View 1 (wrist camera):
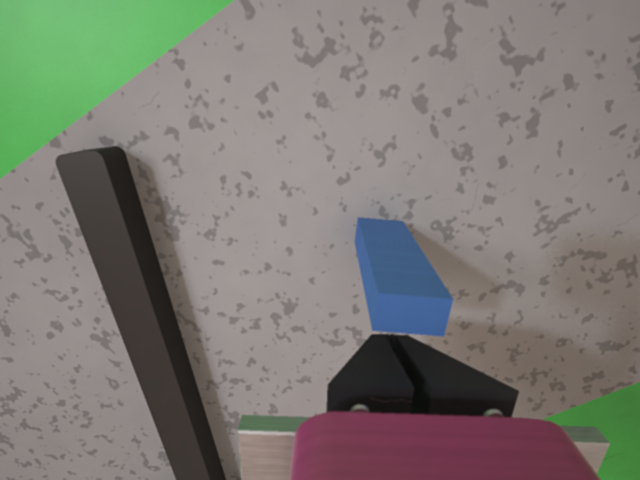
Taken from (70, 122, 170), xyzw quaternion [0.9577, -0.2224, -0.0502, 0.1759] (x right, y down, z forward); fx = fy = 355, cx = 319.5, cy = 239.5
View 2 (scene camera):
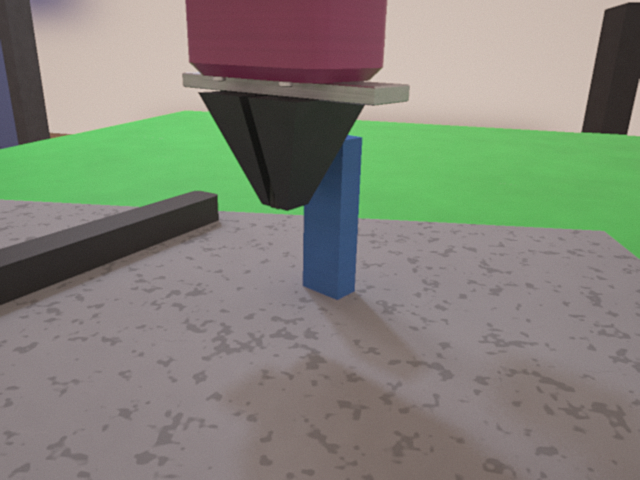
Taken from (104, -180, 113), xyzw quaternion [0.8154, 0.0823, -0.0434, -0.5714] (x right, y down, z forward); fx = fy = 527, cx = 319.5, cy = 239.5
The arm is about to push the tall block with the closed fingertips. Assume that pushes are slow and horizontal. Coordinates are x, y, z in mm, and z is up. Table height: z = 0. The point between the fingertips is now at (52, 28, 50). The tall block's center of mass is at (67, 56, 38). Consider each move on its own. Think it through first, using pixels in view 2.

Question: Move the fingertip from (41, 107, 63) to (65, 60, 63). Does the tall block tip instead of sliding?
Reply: Center of mass: (330, 216)
Path: (300, 142) to (330, 161)
The push is 63 mm up, and the edge of the base is 13 mm past the center of mass.
Tipping takes table friction over about 0.2, and most tables have more.
Answer: Yes

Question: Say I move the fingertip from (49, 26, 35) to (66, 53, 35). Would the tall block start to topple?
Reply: Center of mass: (330, 216)
Path: (277, 238) to (326, 222)
The push is 35 mm up, and the edge of the base is 7 mm past the center of mass.
Tipping takes table friction over about 0.2, and most tables have more.
Answer: Yes
